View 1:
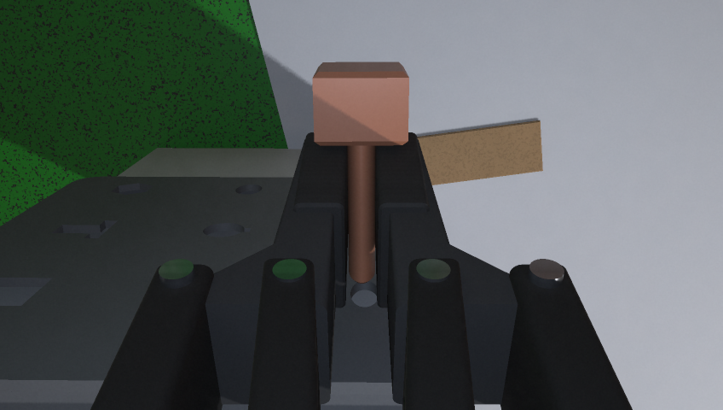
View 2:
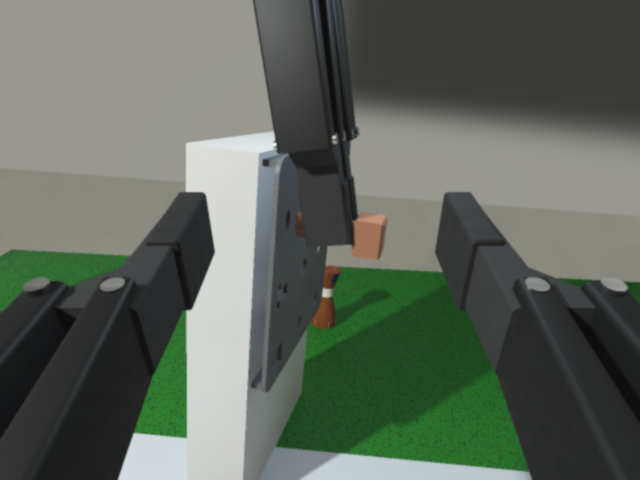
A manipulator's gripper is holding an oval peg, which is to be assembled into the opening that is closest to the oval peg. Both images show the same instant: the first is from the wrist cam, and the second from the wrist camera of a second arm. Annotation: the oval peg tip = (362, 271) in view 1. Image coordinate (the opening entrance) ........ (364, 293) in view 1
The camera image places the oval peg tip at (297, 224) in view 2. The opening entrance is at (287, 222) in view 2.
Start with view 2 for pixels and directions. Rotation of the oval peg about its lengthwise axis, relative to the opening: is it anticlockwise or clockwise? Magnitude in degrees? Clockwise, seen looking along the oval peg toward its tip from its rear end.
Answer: anticlockwise, 1 degree
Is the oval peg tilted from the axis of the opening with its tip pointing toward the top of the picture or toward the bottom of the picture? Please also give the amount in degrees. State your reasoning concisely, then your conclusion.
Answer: Tip at (297, 224)
30 mm back along its center line: (357, 233)
If it were straight, that would be at (357, 234)
The difference has a component of 1.2 px toward the top of the picture
At about 2.12 px/mm, that's 1.2 / 2.12 = 0.6 mm
Its rear end leans asin(0.6 / 30) = 1° that way, so its tip points toward the bottom of the picture
So: down, 1 degree
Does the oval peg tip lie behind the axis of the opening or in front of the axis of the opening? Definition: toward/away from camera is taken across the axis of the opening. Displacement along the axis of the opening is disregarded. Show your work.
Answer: View 2: tip at (297, 224), opening at (287, 222)
View 1: tip at (362, 271), opening at (364, 293)
Let g be the gap along the axis, d the offset away from view 2's camera, and s the offset downward in view 2
s ≈ 0.3 mm
In view 2 it looks 4.7 mm out along the axis: 0.96 g + 0.29 d = 4.7
In view 1 it looks -0.6 mm across the axis (right is positive): -0.95 d + 0.3 s = -0.6
Solving: g = 4.7 mm, d = 0.7 mm
So: behind
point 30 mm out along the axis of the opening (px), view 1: (365, 154)
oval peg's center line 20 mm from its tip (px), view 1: (361, 180)
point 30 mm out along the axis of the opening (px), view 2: (347, 232)
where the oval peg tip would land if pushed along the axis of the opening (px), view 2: (288, 223)
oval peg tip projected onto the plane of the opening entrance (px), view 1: (361, 292)
